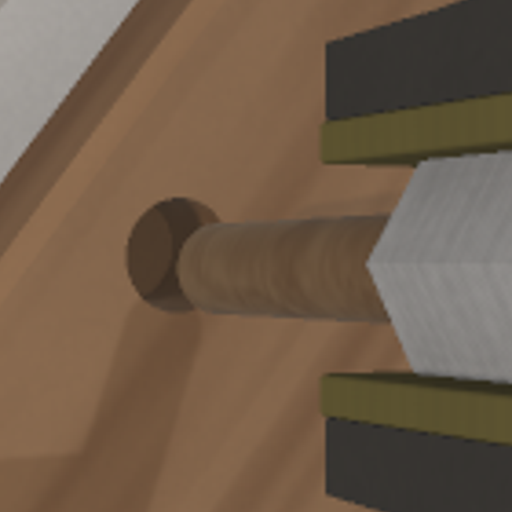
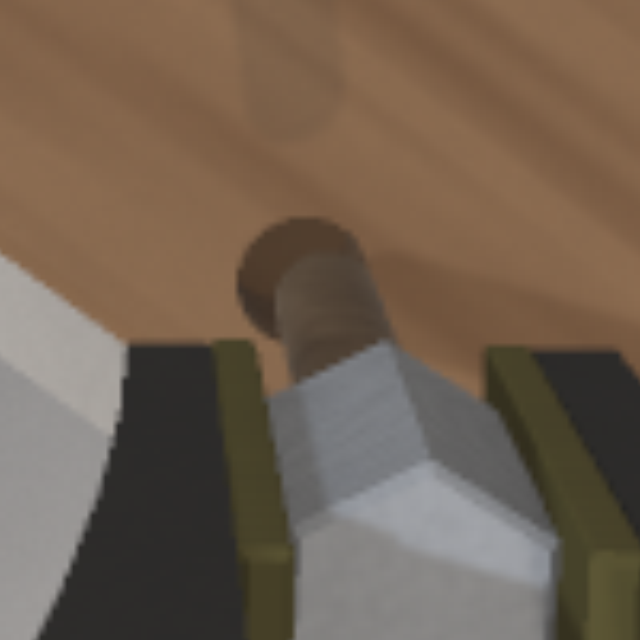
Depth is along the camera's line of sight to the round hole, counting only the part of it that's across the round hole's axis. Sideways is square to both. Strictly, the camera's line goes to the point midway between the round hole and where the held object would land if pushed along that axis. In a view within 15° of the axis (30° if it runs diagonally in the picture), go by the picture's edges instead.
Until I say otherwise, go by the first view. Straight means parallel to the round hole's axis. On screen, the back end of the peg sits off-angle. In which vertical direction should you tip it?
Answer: Down

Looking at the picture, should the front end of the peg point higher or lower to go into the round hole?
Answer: higher

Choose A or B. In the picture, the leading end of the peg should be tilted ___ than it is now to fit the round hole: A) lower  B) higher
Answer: B
